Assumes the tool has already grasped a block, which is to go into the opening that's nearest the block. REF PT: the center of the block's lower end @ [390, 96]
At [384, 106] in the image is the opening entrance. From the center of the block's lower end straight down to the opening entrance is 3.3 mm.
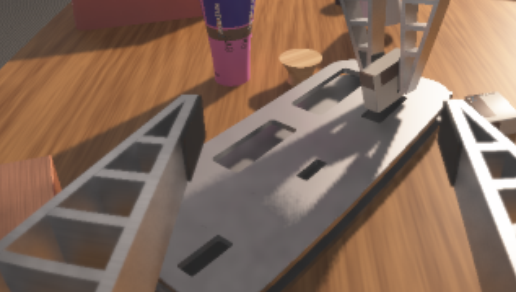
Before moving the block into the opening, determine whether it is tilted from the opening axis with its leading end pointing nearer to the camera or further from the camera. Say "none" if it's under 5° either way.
none
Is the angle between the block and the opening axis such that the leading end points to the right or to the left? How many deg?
Right, 10°
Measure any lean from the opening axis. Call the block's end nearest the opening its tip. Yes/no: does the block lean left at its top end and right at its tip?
yes
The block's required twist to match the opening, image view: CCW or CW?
CCW
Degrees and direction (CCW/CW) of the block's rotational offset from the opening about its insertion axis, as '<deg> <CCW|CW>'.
13 CW
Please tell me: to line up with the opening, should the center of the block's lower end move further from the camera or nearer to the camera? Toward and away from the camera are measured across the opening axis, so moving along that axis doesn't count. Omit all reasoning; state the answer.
Nearer
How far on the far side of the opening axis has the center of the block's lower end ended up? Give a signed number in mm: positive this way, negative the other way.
5.6
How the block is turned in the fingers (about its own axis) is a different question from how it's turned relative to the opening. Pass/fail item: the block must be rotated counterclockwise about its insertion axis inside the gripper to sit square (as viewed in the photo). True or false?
True
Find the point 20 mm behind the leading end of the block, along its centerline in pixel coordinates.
[385, 65]
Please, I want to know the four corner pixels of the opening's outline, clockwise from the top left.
[359, 116], [389, 91], [408, 97], [380, 123]
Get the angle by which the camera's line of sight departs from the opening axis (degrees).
59°
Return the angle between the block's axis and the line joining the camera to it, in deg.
58°
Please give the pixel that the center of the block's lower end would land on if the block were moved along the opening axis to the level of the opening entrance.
[389, 101]
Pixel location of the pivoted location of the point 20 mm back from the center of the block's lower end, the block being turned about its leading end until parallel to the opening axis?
[392, 64]
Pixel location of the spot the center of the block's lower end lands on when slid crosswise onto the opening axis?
[385, 101]
